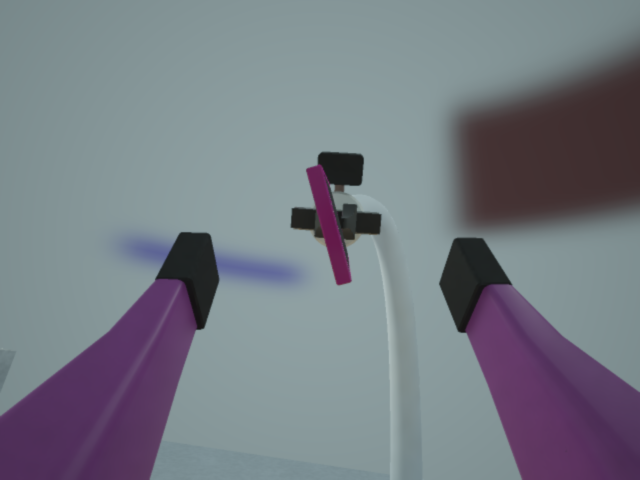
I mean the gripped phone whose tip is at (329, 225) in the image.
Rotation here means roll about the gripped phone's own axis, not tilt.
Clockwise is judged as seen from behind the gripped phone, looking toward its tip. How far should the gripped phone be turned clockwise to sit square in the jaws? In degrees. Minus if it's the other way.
-19
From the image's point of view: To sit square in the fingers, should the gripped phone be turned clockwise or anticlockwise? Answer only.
Clockwise
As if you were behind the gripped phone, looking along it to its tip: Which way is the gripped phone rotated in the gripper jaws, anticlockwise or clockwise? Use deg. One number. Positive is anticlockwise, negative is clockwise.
-19
